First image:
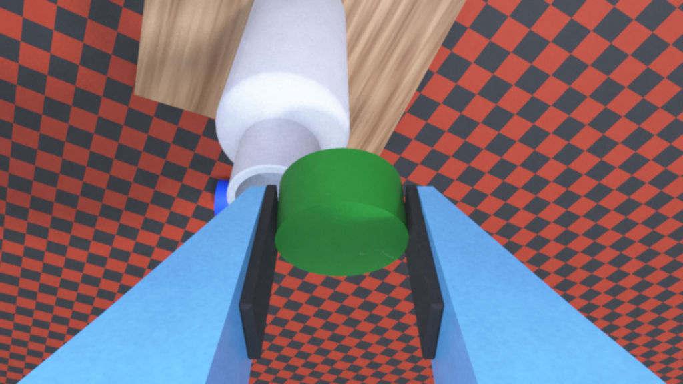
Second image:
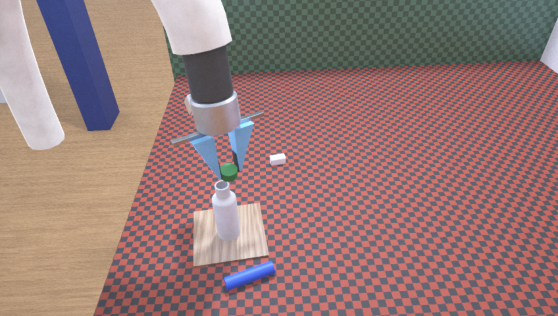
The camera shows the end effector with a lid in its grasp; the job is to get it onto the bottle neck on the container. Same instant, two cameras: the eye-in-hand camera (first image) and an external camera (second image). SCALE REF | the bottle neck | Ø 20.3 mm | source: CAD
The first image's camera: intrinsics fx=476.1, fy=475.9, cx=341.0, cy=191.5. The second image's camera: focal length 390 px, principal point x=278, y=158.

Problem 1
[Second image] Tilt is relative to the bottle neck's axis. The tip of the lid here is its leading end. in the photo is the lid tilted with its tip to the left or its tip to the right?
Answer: left
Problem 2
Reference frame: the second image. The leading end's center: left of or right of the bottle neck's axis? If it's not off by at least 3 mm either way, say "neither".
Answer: Right
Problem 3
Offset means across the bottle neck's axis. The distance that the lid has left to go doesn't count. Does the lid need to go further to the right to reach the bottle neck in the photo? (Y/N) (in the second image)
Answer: N
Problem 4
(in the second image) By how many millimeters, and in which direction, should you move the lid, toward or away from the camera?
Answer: 12 mm toward the camera
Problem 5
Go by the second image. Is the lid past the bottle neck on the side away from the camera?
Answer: Yes
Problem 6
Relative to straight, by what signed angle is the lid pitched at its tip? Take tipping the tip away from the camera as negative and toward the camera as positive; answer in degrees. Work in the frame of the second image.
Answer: -7.8°
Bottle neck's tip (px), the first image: x=273, y=201
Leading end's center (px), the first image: x=340, y=189
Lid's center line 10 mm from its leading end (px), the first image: x=341, y=230
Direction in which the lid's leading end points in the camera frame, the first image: [-0.02, -0.77, 0.63]
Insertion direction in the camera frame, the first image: [-0.01, -0.67, 0.74]
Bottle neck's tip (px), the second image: x=221, y=185
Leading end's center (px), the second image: x=228, y=175
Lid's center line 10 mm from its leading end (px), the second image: x=228, y=170
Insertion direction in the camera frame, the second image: [0.02, 0.78, 0.62]
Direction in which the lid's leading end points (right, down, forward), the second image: [-0.06, 0.70, 0.71]
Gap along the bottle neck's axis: 5 mm
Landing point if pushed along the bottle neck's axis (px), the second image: x=229, y=178
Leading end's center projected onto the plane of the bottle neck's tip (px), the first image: x=340, y=174
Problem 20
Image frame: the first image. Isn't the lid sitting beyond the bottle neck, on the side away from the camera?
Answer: No
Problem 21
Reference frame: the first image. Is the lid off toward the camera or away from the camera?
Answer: toward the camera
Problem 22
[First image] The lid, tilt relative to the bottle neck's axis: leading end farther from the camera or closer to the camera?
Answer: Closer
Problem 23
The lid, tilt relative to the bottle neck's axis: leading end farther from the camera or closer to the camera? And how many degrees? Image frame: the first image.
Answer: Closer, 8.3°
